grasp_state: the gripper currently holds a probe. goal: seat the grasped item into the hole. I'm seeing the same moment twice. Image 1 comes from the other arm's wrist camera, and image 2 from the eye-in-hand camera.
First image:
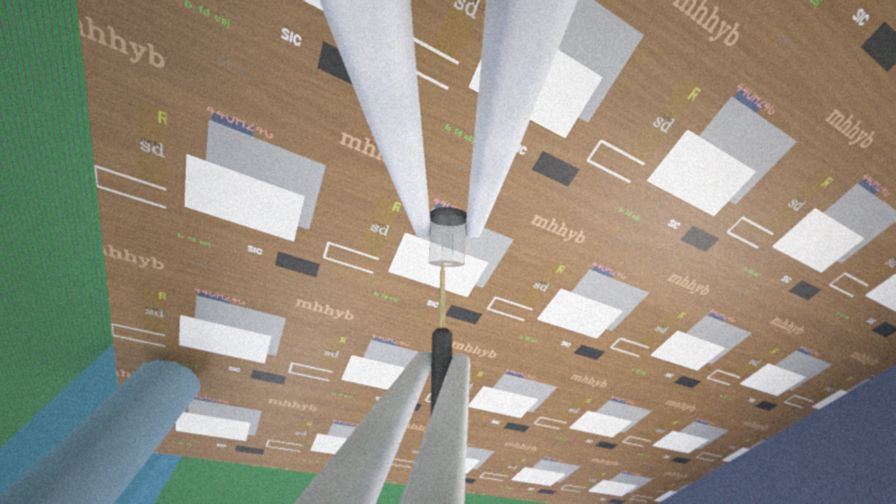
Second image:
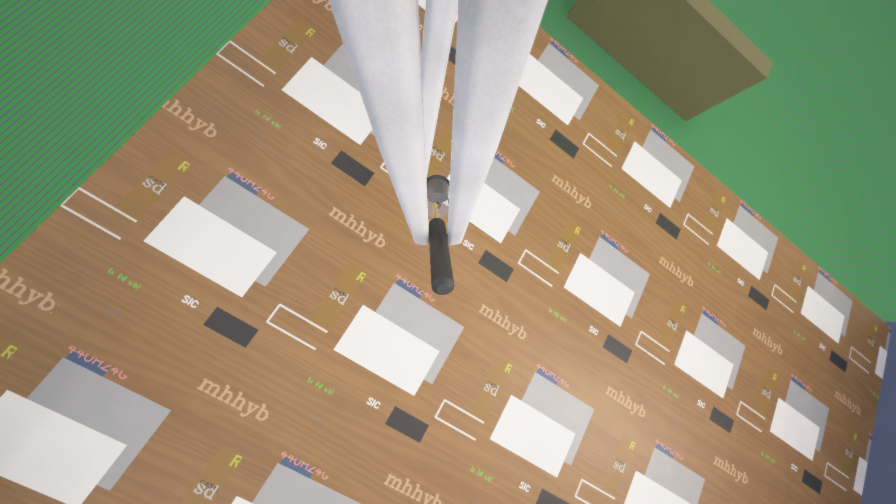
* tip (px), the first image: (442, 263)
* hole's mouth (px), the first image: (446, 264)
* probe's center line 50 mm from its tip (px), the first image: (441, 384)
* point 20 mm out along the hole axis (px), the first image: (444, 308)
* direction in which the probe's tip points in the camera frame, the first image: [0.00, -0.95, 0.31]
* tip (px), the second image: (434, 201)
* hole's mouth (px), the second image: (436, 205)
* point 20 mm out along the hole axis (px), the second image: (436, 223)
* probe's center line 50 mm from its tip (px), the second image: (438, 245)
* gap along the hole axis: 0.2 mm
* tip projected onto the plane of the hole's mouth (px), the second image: (434, 201)
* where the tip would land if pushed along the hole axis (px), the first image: (442, 262)

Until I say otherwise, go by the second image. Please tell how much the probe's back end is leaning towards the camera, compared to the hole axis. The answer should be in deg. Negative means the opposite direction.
4

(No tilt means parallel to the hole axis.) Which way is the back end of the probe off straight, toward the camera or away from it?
Toward the camera, by 4°.

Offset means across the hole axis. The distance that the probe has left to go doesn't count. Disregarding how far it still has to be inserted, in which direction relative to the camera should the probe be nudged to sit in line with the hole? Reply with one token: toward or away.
away

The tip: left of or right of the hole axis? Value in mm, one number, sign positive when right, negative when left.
-1.3

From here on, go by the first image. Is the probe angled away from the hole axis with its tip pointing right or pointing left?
left

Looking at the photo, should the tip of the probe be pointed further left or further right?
It should be pointed further right.
